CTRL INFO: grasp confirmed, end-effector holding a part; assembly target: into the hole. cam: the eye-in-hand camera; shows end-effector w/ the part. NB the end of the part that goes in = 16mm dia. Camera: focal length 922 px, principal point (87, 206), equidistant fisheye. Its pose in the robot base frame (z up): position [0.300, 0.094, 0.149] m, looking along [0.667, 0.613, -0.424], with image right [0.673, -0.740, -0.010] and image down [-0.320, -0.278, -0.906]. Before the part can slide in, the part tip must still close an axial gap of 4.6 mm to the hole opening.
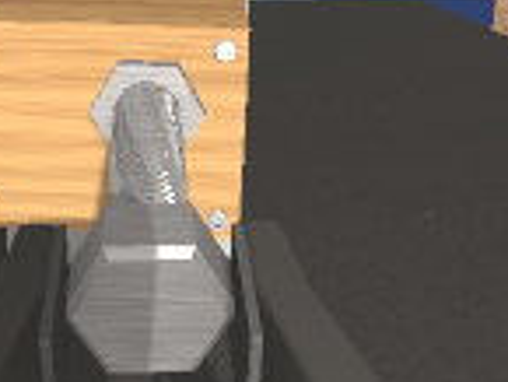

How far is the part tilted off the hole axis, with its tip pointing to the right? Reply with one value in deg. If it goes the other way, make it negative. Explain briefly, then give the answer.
Tip at (146, 112)
50 mm back along its center line: (148, 216)
If it were straight, that would be at (125, 199)
The difference has a component of 26.5 px to the right
At about 5.3 px/mm, that's 26.5 / 5.3 = 5.0 mm
Its back end leans asin(5.0 / 50) = 6° that way, so its tip points to the left
Answer: -6
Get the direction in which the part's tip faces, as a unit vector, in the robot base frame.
[0.77, 0.63, 0.07]
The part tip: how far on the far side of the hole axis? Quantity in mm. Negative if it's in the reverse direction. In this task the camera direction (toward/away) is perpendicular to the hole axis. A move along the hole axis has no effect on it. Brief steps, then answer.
Tip at (146, 112), hole at (147, 114)
Gap along the axis ≈ 4.6 mm
Pushed straight in, it lands at (148, 106)
Its miss has a component of 8.0 px nearer to the camera
Scale that way ≈ 3.88 px/mm
Offset = 8.0 / 3.88 = 2.1 mm
Answer: -2.1
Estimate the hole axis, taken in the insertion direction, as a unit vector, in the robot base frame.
[0.83, 0.56, 0.00]
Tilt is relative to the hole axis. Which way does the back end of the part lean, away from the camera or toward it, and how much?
Away from the camera, 3 degrees.
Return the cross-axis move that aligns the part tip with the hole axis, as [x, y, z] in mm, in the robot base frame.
[-0.1, 0.2, -2.1]
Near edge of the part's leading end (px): (153, 84)
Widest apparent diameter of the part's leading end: 61 px
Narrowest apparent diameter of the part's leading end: 55 px
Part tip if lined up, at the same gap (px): (145, 120)
